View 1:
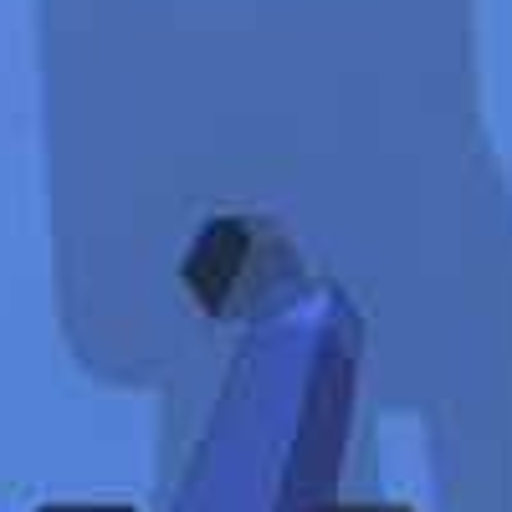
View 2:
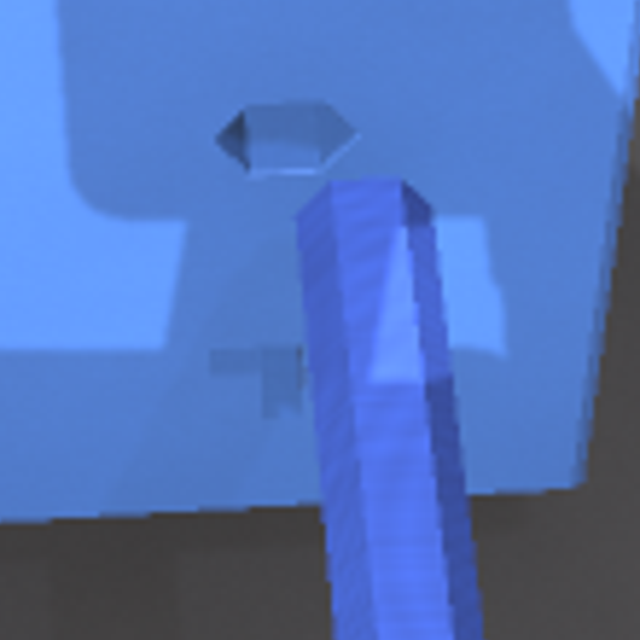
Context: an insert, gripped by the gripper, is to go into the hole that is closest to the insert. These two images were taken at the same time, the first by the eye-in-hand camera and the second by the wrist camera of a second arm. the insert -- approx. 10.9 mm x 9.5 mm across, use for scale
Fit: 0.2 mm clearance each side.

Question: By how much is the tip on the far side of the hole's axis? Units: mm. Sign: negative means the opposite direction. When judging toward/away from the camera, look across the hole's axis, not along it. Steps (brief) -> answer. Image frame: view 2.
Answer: View 2: tip at (363, 211), hole at (285, 139)
View 1: tip at (305, 331), hole at (242, 272)
Let g be the gap along the axis, d the offset away from view 2's camera, and s the offset to the right in view 2
s ≈ 5.6 mm
In view 2 it looks 6.2 mm out along the axis: 0.84 g + 0.54 d - 0.01 s = 6.2
In view 1 it looks 2.5 mm out along the axis: 0.23 g + 0.85 d - 0.47 s = 2.5
Solving: g = 4.3 mm, d = 4.9 mm
Answer: 4.9

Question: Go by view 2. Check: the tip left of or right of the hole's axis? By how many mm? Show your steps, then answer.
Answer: Tip at (363, 211), hole at (285, 139)
Gap along the axis ≈ 4.3 mm
Pushed straight in, it lands at (359, 165)
Its miss has a component of 70.5 px right
Scale that way ≈ 12.64 px/mm
Offset = 70.5 / 12.64 = 5.6 mm
Answer: right, 5.6 mm

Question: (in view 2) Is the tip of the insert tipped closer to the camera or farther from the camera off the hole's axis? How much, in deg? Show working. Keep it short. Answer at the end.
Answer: Tip at (363, 211)
30 mm back along its center line: (399, 546)
If it were straight, that would be at (397, 550)
The difference has a component of 3.3 px closer to the camera
At about 6.16 px/mm, that's 3.3 / 6.16 = 0.5 mm
Its tail end leans asin(0.5 / 30) = 1° that way, so its tip points farther from the camera
Answer: farther, 1 deg
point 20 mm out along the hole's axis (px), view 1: (220, 322)
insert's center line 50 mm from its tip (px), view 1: (260, 483)
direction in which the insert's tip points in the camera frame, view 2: [-0.05, -0.81, 0.58]
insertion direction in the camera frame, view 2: [-0.05, -0.82, 0.56]
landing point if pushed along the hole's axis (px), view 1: (308, 320)

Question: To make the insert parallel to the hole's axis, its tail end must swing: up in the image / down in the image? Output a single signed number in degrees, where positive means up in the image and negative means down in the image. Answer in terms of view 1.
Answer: -1
